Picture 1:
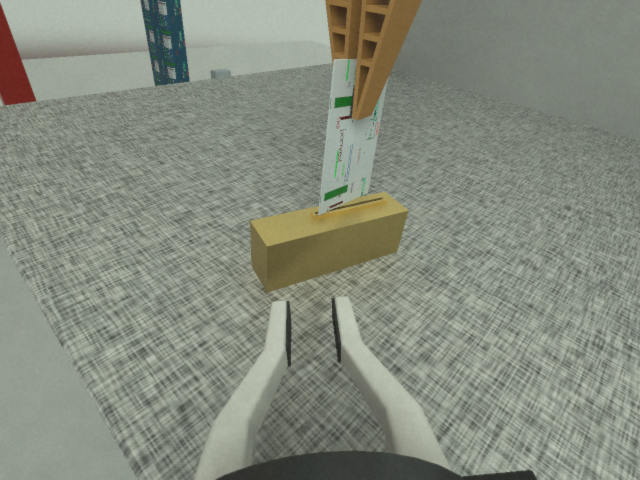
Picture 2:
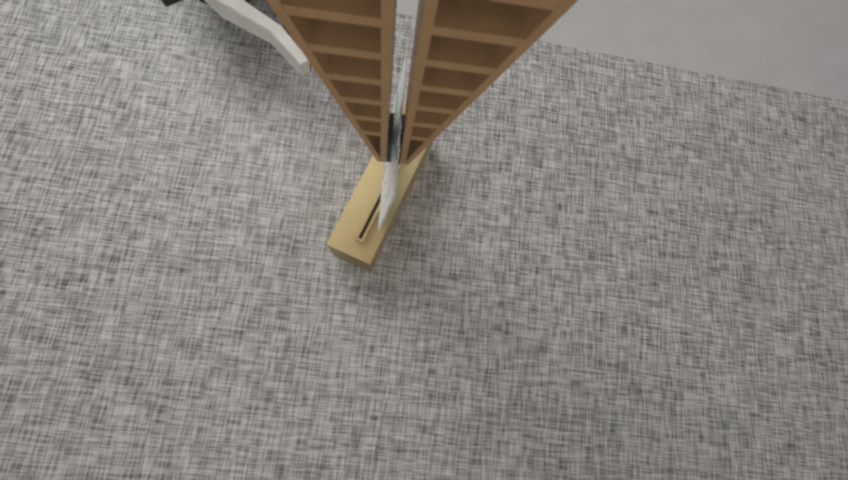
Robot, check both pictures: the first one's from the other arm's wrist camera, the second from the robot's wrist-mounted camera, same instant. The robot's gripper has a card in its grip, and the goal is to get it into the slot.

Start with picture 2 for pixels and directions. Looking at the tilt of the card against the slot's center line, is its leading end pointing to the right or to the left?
Left
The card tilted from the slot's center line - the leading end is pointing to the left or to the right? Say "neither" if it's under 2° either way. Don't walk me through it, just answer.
Left
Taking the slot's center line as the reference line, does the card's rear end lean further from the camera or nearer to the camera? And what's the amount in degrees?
Nearer, 5.4°
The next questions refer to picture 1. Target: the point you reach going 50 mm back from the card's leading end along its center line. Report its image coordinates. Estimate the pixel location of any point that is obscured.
[355, 126]
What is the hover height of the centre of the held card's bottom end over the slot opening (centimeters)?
0.41 cm
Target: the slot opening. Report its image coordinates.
[350, 205]
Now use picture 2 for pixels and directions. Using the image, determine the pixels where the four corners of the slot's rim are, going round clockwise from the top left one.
[397, 158], [401, 160], [361, 239], [358, 237]
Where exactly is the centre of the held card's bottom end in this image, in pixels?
[382, 185]
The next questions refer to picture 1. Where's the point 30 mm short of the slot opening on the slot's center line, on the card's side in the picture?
[357, 164]
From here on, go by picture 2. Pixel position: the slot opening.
[380, 197]
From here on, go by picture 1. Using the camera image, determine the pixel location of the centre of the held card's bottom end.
[344, 203]
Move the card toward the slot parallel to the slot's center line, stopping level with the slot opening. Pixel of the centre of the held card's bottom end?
[344, 208]
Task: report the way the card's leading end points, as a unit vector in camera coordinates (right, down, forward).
[-0.10, 0.86, 0.50]
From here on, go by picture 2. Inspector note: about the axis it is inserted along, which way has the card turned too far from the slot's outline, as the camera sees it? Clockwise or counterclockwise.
counterclockwise
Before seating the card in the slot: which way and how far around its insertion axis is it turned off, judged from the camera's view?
counterclockwise 20.6°
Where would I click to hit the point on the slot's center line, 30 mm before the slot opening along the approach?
[380, 179]
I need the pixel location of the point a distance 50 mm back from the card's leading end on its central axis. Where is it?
[390, 157]
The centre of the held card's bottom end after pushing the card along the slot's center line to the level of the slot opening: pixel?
[382, 187]
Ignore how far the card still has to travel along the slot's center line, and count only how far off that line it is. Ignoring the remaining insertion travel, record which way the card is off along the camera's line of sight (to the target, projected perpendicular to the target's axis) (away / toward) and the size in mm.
Away, 6.5 mm
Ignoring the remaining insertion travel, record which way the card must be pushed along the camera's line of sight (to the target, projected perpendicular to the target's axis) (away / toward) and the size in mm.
Toward, 6.5 mm
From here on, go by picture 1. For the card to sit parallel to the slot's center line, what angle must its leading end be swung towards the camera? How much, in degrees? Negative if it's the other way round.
-6.5
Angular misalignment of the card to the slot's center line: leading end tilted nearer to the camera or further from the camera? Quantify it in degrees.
Nearer, 6.5°
